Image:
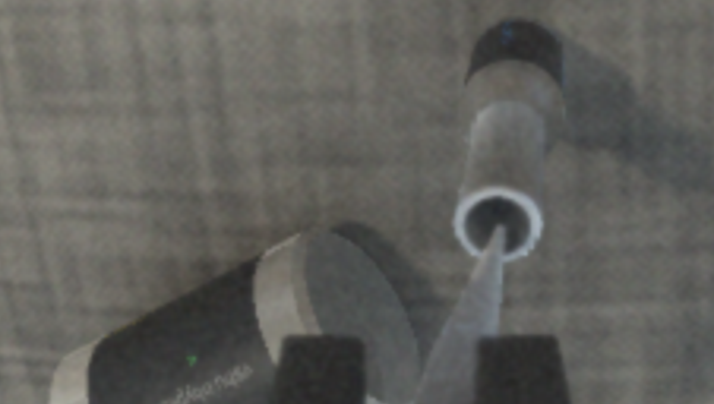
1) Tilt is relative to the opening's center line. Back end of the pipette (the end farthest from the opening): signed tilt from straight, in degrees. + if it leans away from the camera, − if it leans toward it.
-3°

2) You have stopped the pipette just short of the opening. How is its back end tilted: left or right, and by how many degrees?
Left, 4°

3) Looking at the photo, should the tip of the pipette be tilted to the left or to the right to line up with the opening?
To the left.
